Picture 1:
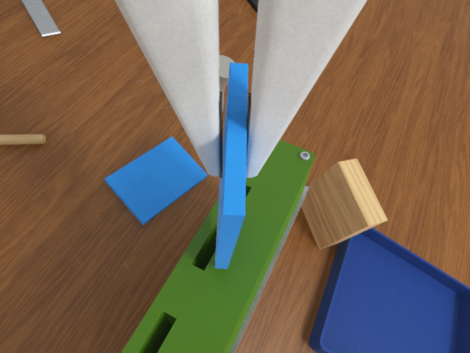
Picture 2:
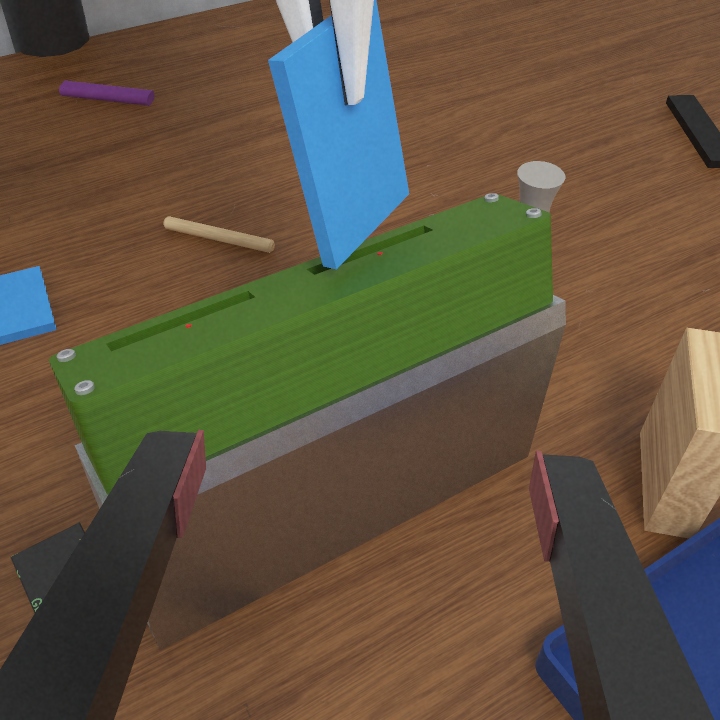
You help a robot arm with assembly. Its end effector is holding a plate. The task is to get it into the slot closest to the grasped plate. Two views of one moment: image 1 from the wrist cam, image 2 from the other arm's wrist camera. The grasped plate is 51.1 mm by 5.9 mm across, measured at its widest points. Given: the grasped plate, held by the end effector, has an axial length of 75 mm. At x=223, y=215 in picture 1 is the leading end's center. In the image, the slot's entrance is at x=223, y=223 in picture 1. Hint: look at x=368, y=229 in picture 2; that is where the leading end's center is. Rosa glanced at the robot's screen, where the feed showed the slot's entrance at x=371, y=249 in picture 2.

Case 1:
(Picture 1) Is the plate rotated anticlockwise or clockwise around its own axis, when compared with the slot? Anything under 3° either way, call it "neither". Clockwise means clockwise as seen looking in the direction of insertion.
anticlockwise
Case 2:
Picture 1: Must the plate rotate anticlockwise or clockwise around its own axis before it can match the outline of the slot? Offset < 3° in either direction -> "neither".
clockwise
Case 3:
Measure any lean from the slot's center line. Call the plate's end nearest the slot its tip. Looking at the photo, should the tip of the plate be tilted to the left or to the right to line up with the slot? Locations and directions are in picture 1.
To the right.
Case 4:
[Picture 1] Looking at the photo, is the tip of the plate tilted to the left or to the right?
To the left.
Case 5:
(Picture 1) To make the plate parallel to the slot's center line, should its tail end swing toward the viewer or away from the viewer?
away
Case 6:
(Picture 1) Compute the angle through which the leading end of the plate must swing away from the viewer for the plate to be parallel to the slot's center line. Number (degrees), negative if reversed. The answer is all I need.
-10
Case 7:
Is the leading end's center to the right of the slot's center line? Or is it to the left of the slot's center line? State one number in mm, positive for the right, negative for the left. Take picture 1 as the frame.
-0.1
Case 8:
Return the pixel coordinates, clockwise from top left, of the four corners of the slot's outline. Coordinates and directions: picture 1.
x=240, y=182, x=251, y=187, x=204, y=270, x=191, y=264
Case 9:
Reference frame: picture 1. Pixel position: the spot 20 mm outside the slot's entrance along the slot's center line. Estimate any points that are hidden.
x=223, y=202
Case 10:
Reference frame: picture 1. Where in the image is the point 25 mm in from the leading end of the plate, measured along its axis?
x=226, y=195
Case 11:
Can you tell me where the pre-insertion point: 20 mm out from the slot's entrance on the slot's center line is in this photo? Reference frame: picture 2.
x=363, y=198
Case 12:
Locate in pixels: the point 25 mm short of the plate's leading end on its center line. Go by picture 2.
x=355, y=168
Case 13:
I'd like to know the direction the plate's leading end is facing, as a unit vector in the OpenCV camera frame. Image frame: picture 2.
[0.19, 0.74, 0.65]
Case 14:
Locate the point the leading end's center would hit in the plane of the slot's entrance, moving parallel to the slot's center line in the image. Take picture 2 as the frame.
x=371, y=249
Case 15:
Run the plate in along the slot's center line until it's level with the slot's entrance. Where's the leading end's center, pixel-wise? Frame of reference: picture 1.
x=223, y=223
